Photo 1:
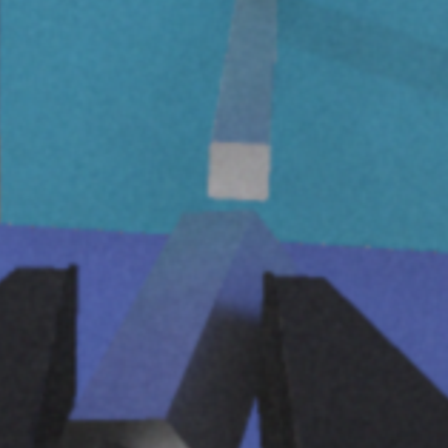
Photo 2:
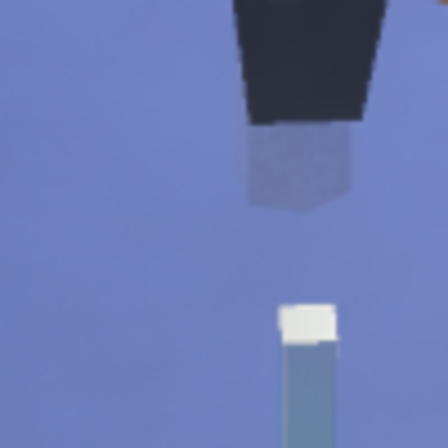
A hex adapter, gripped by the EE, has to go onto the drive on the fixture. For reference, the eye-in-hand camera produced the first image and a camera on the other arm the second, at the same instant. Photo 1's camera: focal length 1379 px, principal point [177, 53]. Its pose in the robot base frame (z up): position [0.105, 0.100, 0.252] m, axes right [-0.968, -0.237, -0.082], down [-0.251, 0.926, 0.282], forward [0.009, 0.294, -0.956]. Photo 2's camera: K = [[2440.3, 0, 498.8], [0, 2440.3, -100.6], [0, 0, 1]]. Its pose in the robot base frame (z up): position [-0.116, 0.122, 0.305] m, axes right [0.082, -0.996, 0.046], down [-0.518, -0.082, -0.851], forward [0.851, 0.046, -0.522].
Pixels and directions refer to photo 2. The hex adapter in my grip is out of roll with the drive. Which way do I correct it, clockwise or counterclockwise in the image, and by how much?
Counterclockwise, by 20°.

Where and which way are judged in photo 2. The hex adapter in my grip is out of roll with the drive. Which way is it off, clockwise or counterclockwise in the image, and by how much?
Clockwise, by 20°.

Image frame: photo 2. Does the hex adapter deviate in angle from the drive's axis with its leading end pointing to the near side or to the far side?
near side

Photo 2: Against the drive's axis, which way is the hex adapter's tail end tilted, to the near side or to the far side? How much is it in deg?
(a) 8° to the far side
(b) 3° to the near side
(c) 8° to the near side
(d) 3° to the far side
a

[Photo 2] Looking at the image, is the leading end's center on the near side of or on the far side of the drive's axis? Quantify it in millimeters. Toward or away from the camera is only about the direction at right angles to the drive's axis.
0.2 mm to the far side
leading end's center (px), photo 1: [226, 268]
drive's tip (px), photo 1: [239, 171]
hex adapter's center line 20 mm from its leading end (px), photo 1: [181, 373]
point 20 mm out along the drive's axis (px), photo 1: [230, 249]
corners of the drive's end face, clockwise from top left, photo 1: [210, 141], [270, 145], [267, 200], [208, 197]
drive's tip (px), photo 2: [308, 323]
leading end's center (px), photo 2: [293, 184]
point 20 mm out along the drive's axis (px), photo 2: [309, 186]
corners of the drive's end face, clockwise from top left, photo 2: [279, 306], [333, 303], [337, 340], [282, 343]
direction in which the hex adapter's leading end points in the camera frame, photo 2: [-0.03, 0.91, 0.41]
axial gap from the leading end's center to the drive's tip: 20.2 mm
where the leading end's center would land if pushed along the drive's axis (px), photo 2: [292, 322]
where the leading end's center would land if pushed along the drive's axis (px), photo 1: [235, 186]
